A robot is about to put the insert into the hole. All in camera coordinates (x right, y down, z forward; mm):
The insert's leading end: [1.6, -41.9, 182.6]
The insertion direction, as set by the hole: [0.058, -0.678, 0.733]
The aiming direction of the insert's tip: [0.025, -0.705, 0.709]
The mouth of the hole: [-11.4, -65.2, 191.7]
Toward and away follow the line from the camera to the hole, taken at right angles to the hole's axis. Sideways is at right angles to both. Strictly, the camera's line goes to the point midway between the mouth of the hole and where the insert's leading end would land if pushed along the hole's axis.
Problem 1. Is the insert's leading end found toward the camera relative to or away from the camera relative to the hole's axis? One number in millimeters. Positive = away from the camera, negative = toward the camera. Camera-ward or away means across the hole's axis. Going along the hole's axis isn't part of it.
8.4
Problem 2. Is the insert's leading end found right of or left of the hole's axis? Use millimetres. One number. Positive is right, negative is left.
15.9
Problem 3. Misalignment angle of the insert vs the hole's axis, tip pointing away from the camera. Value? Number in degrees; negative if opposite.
-1.8
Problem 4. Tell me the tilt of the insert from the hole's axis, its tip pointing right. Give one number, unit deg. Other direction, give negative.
-2.2
